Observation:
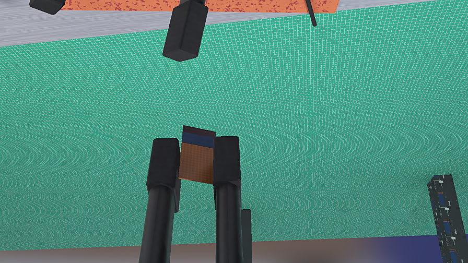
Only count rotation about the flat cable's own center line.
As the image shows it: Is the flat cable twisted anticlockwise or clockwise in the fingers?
clockwise

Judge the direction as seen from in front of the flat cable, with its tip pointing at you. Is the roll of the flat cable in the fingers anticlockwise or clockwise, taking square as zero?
anticlockwise

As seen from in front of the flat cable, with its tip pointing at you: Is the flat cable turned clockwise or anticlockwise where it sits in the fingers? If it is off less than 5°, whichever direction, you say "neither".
anticlockwise

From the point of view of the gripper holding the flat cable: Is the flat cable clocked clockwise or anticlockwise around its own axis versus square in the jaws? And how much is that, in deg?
clockwise, 18°
